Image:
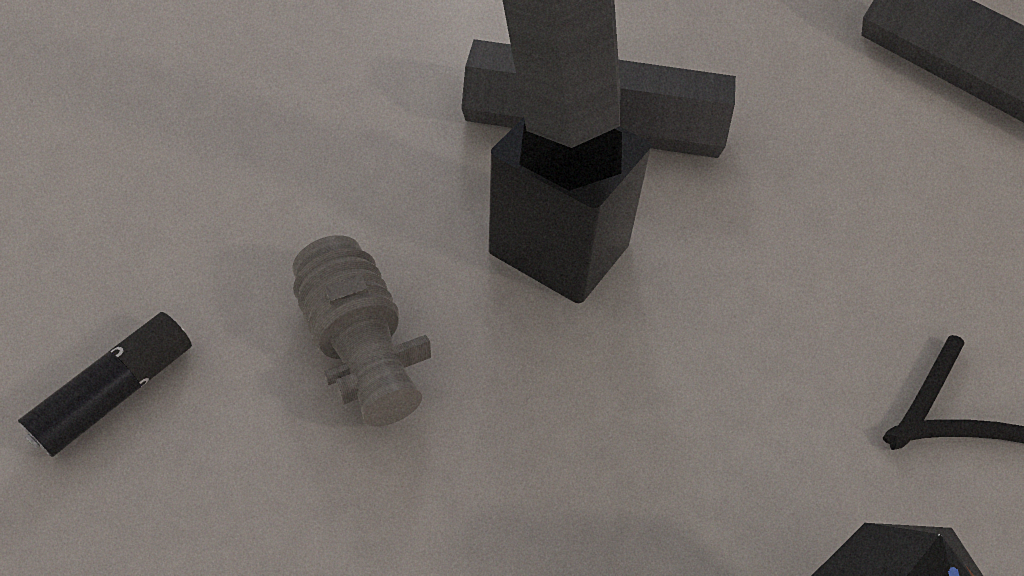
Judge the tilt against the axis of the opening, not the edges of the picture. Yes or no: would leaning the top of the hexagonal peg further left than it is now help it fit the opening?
no

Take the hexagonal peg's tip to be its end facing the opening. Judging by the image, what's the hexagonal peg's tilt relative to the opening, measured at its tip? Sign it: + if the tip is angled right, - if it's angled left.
10.5°

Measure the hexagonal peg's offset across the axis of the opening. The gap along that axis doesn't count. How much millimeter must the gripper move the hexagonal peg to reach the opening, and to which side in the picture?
0.7 mm to the right

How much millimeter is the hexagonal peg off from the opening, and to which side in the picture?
0.7 mm to the left

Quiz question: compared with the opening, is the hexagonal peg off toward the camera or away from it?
Away from it
